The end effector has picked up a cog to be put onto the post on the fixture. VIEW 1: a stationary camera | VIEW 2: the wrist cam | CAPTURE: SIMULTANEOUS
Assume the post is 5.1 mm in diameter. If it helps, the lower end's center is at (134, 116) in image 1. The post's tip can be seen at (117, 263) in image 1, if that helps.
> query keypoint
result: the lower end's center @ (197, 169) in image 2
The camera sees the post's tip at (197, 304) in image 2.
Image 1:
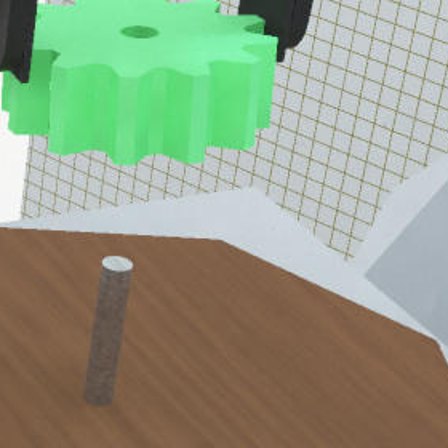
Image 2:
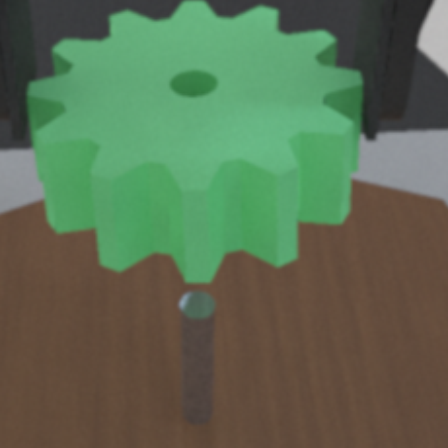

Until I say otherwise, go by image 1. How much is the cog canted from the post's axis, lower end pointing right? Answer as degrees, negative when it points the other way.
5
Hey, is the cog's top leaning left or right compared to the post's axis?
Left
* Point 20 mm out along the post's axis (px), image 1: (133, 153)
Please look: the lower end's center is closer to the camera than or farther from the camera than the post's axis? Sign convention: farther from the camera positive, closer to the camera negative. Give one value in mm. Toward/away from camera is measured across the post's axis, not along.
1.1
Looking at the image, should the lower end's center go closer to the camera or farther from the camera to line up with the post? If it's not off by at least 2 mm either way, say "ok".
ok
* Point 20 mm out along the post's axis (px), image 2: (198, 207)
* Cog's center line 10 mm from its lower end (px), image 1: (138, 55)
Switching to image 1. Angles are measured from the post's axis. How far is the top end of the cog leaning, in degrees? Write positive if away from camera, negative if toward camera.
+4°
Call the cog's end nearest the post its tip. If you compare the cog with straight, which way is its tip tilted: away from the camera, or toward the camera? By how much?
Toward the camera, 4 degrees
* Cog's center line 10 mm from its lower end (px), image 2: (194, 107)
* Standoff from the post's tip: 25.8 mm
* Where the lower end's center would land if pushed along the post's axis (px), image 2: (197, 298)
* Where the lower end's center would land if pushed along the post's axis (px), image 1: (114, 259)
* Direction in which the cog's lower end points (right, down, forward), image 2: [0.04, 0.84, 0.54]
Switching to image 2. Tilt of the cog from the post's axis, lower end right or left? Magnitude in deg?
Right, 2°
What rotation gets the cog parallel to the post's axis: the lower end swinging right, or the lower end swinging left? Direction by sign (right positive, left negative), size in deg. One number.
-2
